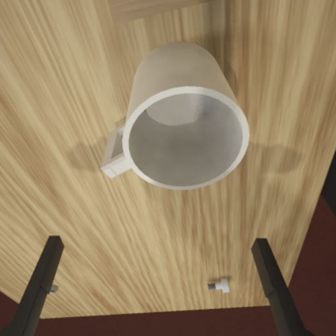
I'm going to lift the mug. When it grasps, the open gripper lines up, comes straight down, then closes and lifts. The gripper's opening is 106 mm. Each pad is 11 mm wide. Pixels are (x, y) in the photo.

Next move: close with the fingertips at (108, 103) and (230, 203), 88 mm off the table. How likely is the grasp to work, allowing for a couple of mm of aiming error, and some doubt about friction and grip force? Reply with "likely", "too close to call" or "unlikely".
unlikely
